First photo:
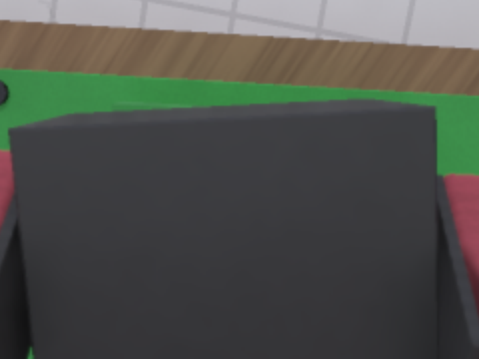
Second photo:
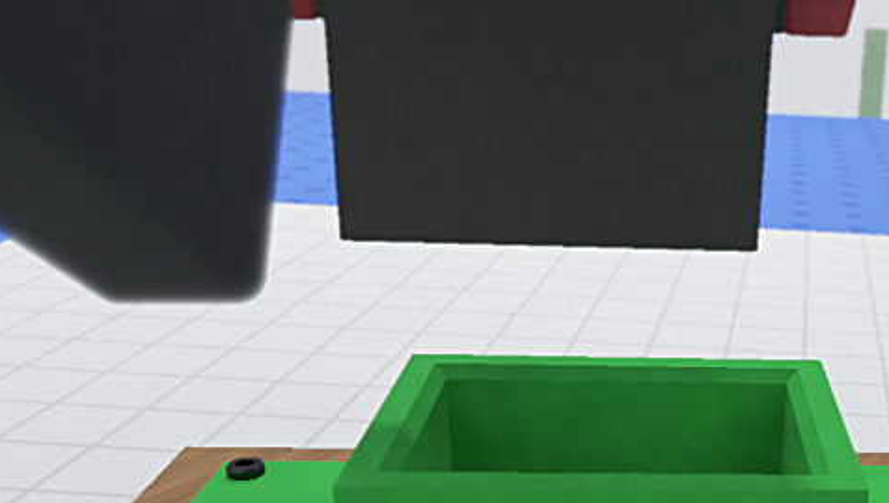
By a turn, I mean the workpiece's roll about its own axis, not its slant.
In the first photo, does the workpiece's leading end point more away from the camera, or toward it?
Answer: Away
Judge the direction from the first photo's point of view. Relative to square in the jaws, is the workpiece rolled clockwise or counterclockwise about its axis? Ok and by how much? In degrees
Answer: 6 deg counterclockwise
